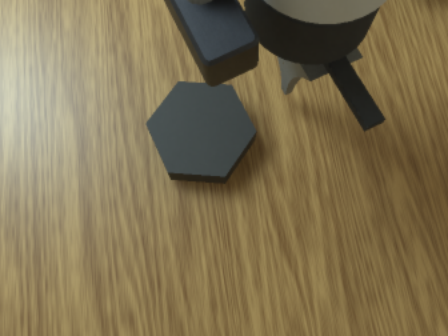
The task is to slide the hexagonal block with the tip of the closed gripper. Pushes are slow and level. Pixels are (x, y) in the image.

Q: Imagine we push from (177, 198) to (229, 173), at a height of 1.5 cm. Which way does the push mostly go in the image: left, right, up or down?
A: right

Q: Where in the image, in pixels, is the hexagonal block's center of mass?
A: (201, 131)

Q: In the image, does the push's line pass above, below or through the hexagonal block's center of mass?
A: Below it

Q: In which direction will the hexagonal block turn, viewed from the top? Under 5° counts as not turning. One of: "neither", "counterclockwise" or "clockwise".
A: counterclockwise
